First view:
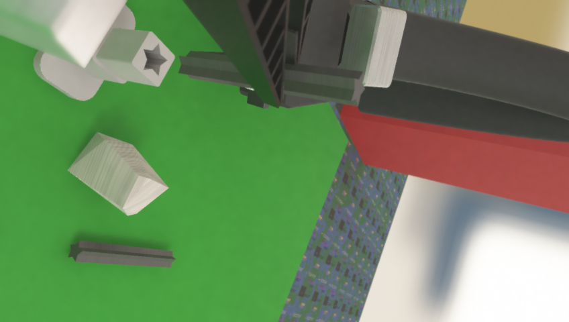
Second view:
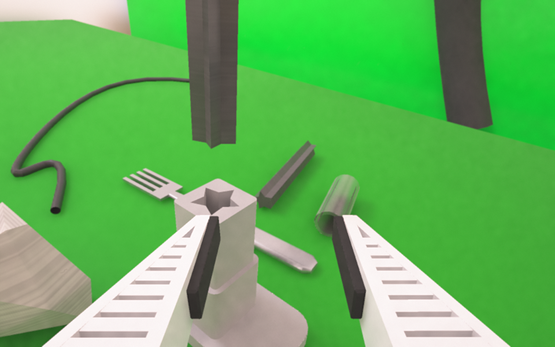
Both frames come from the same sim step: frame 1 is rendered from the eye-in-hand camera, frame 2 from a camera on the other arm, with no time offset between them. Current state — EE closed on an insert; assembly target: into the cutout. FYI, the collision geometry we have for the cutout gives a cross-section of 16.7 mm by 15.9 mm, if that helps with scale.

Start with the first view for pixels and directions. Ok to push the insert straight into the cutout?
Yes. It's lined up and straight, so guide it straight in.
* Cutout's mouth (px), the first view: [154, 59]
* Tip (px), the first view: [186, 64]
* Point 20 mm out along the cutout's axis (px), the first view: [182, 63]
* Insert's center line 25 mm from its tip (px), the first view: [226, 70]
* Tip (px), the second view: [215, 139]
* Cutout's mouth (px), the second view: [216, 199]
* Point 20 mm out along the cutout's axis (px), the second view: [215, 147]
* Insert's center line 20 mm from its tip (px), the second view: [214, 74]
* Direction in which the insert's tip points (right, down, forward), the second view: [-0.08, 0.86, 0.50]
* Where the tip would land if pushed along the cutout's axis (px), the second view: [216, 199]
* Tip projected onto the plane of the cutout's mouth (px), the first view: [154, 59]
